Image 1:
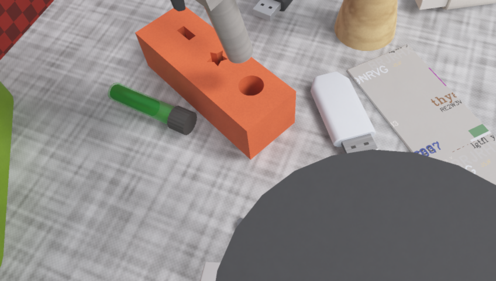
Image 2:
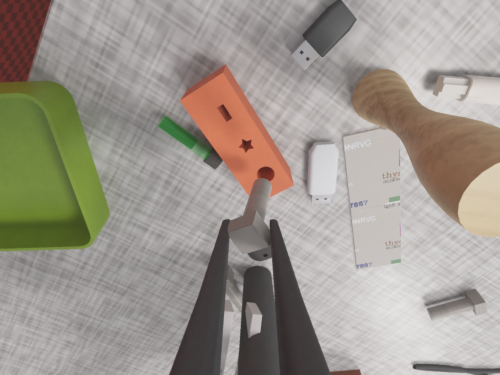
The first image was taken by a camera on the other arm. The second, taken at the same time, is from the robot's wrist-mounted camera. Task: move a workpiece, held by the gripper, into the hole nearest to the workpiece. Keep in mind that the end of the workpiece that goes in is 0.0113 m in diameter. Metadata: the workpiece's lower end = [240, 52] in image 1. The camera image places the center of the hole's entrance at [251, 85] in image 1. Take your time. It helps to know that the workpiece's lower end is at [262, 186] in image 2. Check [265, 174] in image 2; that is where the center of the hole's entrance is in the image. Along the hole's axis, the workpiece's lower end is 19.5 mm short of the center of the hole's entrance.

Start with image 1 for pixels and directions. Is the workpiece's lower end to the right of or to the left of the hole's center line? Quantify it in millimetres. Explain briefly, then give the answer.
Leading end at [240, 52], hole at [251, 85]
Gap along the axis ≈ 19.5 mm
Pushed straight in, it lands at [243, 82]
Its miss has a component of 7.0 px left
Scale that way ≈ 2.21 px/mm
Offset = 7.0 / 2.21 = 3.2 mm
=> 3.2 mm left

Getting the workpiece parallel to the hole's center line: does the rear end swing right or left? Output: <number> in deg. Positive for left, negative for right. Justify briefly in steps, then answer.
Leading end at [240, 52]
20 mm back along its center line: [226, 19]
If it were straight, that would be at [235, 15]
The difference has a component of 9.3 px left
At about 2.67 px/mm, that's 9.3 / 2.67 = 3.5 mm
Its rear end leans asin(3.5 / 20) = 10° that way, so its leading end points right
=> -10

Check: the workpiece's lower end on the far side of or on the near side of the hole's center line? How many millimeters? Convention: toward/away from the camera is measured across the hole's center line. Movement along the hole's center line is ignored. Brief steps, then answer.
Image 1: leading end at [240, 52], hole at [251, 85]
Image 2: leading end at [262, 186], hole at [265, 174]
Let g be the gap along the axis, d the offset away from image 1's camera, and s the offset to the right in image 1
s ≈ -3.2 mm
In image 1 it looks 14.1 mm out along the axis: 0.63 g + 0.78 d + 0.01 s = 14.1
In image 2 it looks 6.7 mm out along the axis: 0.48 g - 0.86 d + 0.18 s = 6.7
Solving: g = 19.5 mm, d = 2.4 mm
=> 2.4 mm to the far side
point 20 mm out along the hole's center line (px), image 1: [248, 54]
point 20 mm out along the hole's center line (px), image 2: [267, 190]
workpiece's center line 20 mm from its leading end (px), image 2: [256, 206]
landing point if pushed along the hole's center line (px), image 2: [261, 170]
